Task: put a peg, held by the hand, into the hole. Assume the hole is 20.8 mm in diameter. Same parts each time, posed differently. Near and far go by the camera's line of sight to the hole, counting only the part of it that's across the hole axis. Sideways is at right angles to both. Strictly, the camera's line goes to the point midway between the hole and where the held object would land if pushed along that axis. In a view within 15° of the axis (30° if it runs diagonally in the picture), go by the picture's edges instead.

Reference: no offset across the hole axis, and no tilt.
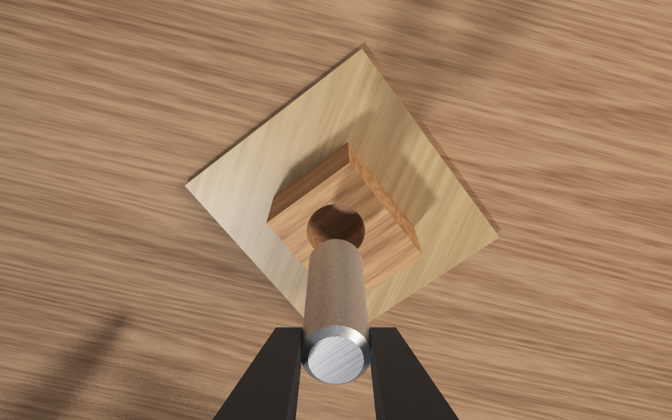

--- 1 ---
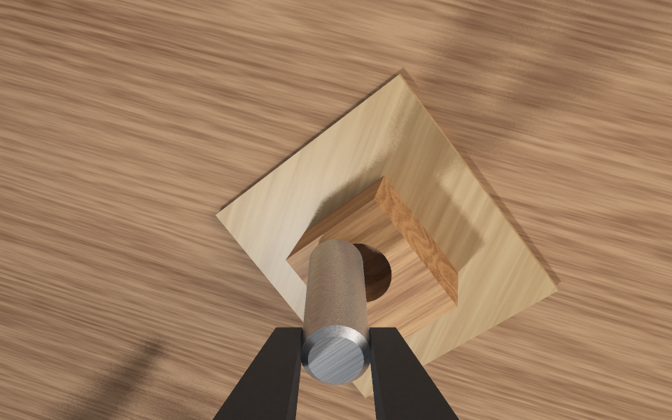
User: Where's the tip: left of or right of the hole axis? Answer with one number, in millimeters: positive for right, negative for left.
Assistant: -8.6
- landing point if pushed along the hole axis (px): (337, 258)
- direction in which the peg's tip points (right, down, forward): [0.00, -0.35, 0.93]
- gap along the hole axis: 2.4 mm

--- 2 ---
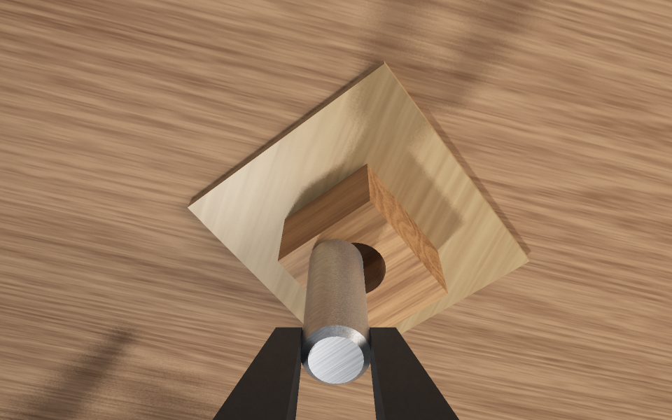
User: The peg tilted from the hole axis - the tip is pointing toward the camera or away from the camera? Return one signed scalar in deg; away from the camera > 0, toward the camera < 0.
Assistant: +8
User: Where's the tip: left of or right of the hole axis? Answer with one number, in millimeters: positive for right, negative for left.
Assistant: -5.8
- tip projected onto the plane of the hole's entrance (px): (335, 258)
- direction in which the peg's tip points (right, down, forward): [0.00, -0.35, 0.93]
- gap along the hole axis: 1.5 mm

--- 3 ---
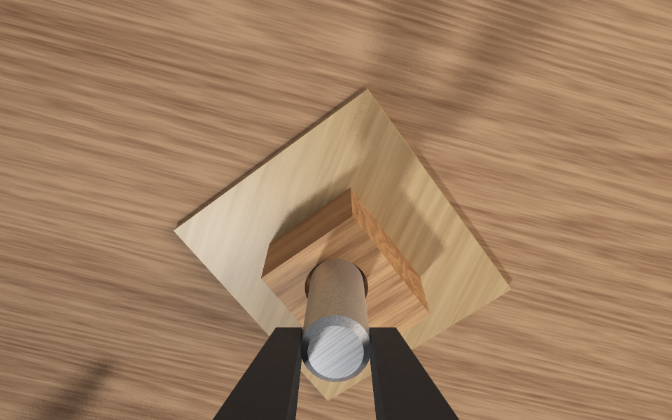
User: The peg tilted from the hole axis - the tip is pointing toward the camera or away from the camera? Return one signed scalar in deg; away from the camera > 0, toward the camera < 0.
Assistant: +10
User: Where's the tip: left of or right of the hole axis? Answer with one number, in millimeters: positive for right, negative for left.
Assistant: +0.1
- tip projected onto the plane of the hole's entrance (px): (336, 279)
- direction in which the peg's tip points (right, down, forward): [0.01, -0.18, 0.98]
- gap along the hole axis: 1.8 mm

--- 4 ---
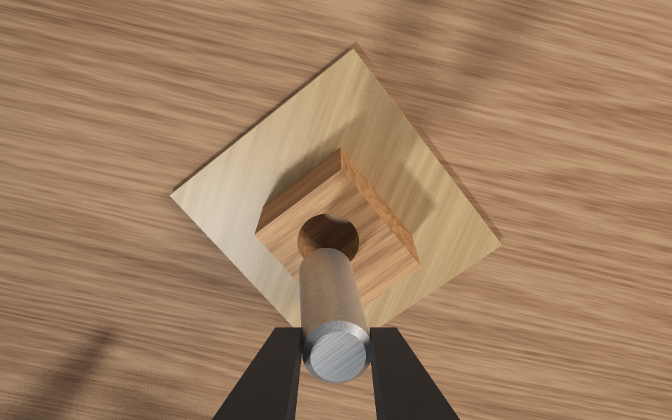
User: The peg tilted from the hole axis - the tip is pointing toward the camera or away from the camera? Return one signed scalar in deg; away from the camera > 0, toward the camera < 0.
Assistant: +4
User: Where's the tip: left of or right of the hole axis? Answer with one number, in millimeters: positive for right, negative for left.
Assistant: -0.6
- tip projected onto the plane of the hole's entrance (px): (326, 255)
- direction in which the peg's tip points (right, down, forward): [-0.07, -0.28, 0.96]
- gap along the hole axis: 11.4 mm

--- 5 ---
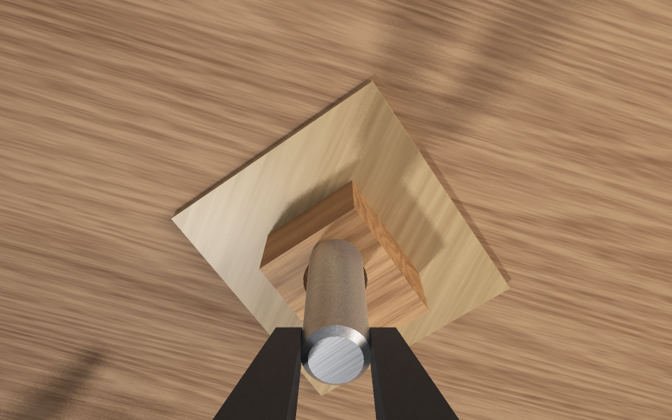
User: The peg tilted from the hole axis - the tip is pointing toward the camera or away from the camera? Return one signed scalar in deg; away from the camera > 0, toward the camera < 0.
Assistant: 0
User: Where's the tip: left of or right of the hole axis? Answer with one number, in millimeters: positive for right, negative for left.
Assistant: +0.2
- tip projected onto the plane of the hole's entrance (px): (335, 260)
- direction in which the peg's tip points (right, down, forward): [0.00, -0.35, 0.93]
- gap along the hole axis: 0.1 mm
